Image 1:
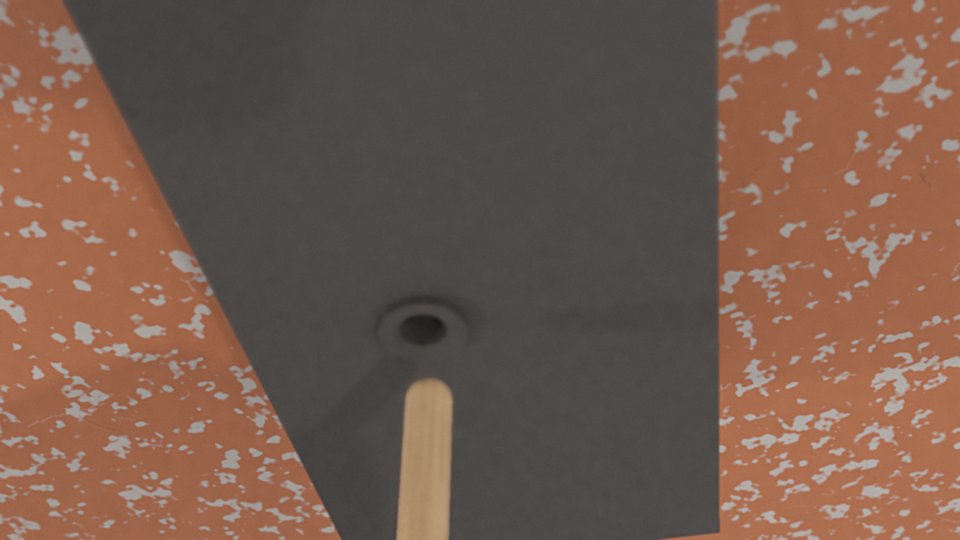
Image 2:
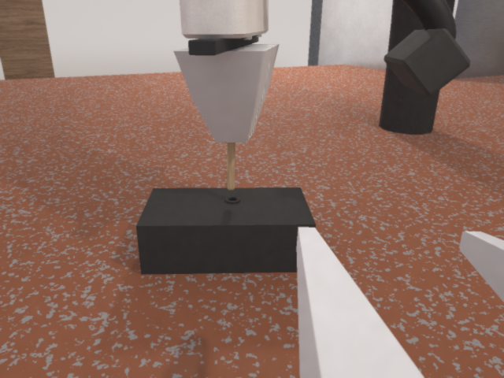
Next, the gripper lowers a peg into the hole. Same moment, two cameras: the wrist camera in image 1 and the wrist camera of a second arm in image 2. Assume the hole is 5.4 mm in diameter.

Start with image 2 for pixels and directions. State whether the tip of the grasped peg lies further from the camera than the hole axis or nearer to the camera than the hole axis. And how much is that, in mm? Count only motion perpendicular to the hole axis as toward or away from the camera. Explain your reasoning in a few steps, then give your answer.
Image 2: leading end at [230, 190], hole at [232, 198]
Image 1: leading end at [429, 383], hole at [422, 333]
Let g be the gap along the axis, d the offset away from image 2's camera, and s the offset to the right in image 2
s ≈ -1.1 mm
In image 2 it looks 5.3 mm out along the axis: 0.91 g + 0.42 d = 5.3
In image 1 it looks 0.8 mm across the axis (right is positive): -0.98 d - 0.21 s = 0.8
Solving: g = 6.1 mm, d = -0.6 mm
So: Nearer, 0.6 mm
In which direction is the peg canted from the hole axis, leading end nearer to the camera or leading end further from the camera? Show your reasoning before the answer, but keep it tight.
If it were straight, the peg would be seen about 67° from end-on
It's seen about 69° from end-on
Its back end leans 69 - 67 = 2° further from the camera, so its leading end points nearer to the camera
So: Nearer
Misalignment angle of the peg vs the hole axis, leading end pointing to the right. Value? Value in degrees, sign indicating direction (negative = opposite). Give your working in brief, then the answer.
Leading end at [230, 190]
20 mm back along its center line: [231, 159]
If it were straight, that would be at [230, 159]
The difference has a component of 0.3 px to the right
At about 1.67 px/mm, that's 0.3 / 1.67 = 0.2 mm
Its back end leans asin(0.2 / 20) = 1° that way, so its leading end points to the left
So: -1
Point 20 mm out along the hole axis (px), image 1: [421, 491]
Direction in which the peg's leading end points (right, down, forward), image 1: [0.00, -0.72, 0.69]
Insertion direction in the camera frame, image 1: [-0.04, -0.72, 0.69]
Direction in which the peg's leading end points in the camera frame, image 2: [-0.02, 0.94, 0.35]
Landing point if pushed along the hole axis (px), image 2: [230, 199]
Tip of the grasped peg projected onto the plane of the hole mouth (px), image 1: [429, 339]
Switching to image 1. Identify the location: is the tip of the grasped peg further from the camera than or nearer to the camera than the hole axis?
Further
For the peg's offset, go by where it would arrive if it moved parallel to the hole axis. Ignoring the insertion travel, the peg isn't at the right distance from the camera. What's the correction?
Bring it closer to the camera.
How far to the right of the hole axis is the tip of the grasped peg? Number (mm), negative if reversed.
0.8
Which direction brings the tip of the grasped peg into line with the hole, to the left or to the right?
Left
